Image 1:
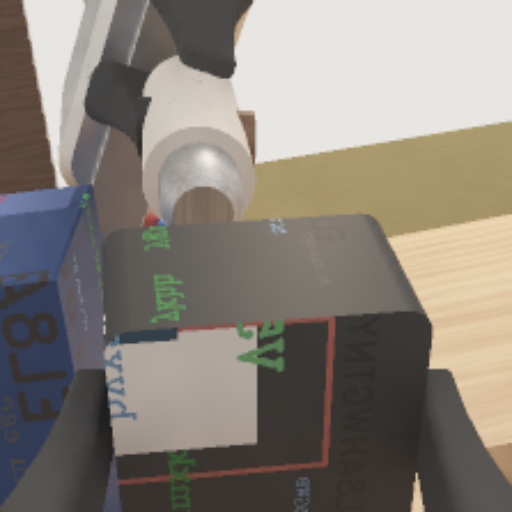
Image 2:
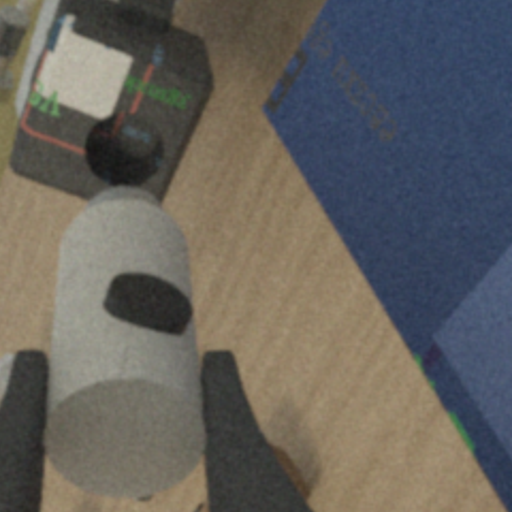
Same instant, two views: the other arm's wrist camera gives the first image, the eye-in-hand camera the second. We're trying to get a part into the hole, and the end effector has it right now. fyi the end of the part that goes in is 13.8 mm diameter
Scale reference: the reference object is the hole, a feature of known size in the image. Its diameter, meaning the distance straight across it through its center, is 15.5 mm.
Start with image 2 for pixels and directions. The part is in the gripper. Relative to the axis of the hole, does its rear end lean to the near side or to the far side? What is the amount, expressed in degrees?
2.3° to the far side
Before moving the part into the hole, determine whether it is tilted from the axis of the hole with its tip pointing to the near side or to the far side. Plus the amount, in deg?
2.3° to the near side
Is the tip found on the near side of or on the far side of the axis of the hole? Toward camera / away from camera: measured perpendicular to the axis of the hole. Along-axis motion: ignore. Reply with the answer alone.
near side
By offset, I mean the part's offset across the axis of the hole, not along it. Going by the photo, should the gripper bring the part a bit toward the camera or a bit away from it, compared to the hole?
A bit away from the camera, 5.0 mm.
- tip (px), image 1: (203,215)
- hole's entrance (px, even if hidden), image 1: (266,354)
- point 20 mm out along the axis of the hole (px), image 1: (246,278)
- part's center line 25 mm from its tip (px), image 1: (195,155)
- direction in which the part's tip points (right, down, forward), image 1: [0.10, 0.58, -0.81]
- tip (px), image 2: (124,214)
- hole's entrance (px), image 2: (124,151)
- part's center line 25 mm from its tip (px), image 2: (124,302)
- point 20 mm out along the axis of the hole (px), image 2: (124,195)
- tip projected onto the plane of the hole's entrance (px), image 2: (123,126)
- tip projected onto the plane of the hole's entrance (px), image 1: (230,345)
